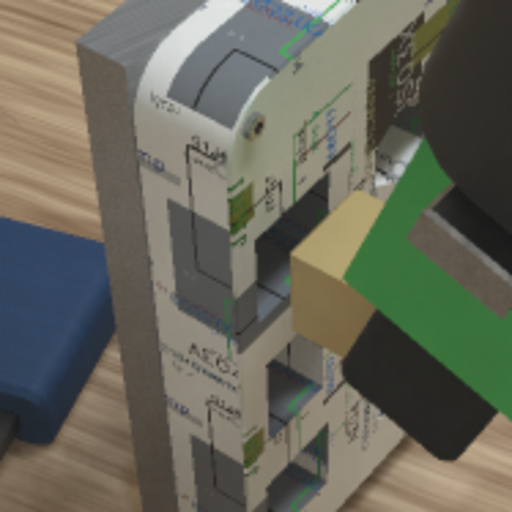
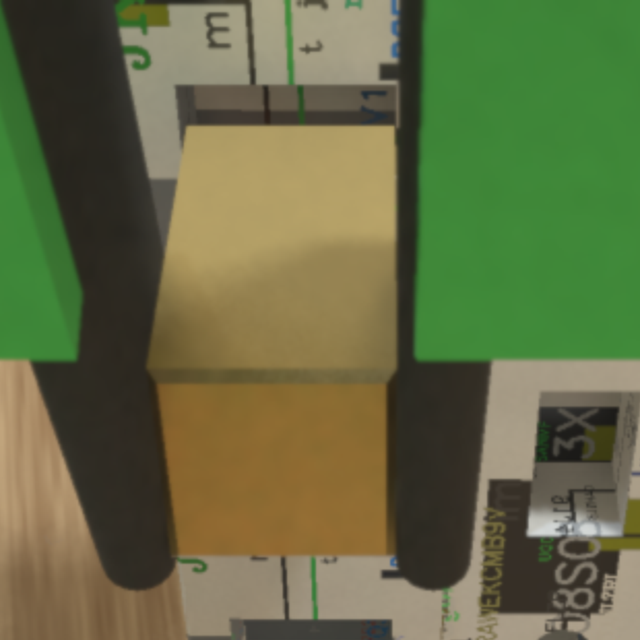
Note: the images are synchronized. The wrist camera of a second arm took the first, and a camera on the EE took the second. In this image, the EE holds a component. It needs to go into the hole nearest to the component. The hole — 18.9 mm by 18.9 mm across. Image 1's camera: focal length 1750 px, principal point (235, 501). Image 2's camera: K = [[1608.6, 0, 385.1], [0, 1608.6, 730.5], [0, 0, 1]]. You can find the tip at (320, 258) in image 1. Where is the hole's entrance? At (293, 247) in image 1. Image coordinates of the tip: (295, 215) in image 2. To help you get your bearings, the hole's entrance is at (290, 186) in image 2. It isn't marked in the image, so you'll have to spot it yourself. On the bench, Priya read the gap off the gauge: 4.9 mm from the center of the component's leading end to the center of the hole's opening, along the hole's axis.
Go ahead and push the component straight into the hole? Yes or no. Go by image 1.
Yes. It's lined up and straight, so guide it straight in.
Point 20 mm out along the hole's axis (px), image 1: (397, 303)
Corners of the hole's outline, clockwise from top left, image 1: (254, 240), (329, 169), (328, 254), (258, 323)
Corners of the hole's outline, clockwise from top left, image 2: (174, 84), (396, 84), (395, 279), (194, 278)
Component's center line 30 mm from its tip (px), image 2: (280, 426)
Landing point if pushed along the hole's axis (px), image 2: (297, 186)
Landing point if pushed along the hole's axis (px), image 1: (296, 245)

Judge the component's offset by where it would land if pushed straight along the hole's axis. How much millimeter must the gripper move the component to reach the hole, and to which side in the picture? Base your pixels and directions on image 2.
0.7 mm to the left

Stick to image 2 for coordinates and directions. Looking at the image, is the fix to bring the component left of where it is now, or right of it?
The fix is to bring it left.
